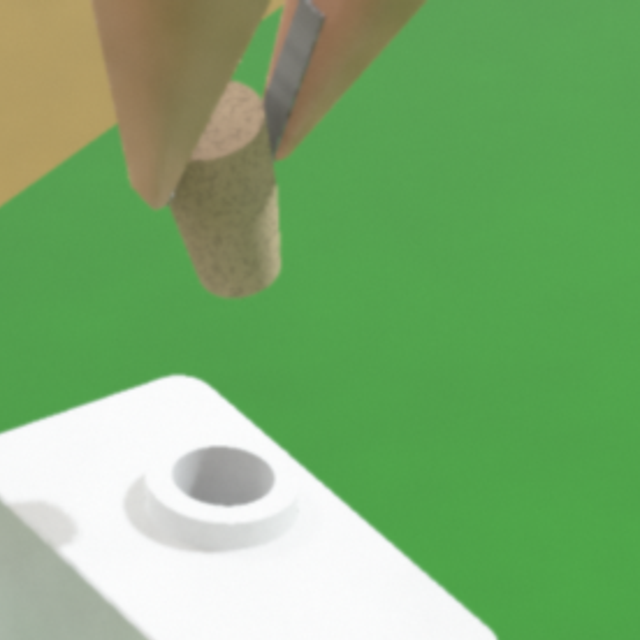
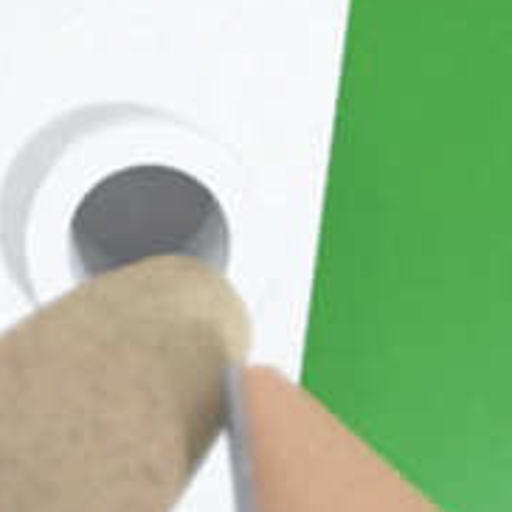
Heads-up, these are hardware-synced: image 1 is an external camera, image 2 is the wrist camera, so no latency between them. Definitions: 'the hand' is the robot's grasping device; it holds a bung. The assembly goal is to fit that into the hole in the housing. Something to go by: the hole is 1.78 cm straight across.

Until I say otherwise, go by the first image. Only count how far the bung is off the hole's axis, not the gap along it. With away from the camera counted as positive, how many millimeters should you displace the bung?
-1.4 mm
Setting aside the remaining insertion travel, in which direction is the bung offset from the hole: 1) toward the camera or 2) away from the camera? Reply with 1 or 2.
2
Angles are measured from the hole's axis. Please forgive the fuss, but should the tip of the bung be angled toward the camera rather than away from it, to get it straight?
Yes
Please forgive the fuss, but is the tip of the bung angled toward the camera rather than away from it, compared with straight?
No
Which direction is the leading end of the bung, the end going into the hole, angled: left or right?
right
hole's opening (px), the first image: [223, 476]
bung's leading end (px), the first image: [239, 268]
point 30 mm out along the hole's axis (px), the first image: [234, 328]
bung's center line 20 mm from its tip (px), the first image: [219, 179]
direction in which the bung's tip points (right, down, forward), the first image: [0.10, 0.63, 0.77]
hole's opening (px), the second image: [148, 245]
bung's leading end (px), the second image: [176, 332]
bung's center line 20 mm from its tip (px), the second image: [110, 397]
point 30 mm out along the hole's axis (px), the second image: [159, 312]
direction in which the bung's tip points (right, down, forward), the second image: [0.29, -0.30, 0.91]
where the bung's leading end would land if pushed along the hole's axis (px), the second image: [158, 237]
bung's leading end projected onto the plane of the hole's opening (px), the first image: [224, 471]
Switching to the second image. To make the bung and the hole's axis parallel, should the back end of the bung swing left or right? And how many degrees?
17° right
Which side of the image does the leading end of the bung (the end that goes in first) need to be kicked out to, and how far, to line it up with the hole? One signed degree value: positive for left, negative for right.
17°
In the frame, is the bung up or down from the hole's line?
It's up from the line in the frame.
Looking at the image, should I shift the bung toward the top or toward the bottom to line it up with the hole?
Shift it toward the bottom of the image.
